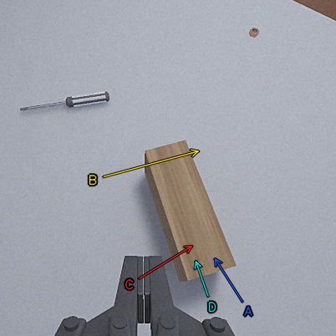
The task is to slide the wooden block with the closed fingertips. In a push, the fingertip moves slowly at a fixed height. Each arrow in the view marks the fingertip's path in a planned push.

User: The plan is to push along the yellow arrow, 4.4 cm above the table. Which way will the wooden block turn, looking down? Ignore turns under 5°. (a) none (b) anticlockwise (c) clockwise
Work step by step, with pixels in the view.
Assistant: The push goes from (103, 176) to (198, 151).
In the view, it goes mostly right.
The center of mass is at (182, 211). Projected to the push's height, it's at (184, 207).
The push's line passes above the center of mass.
Pushing right, above the center of mass, turns it clockwise.
Answer: c
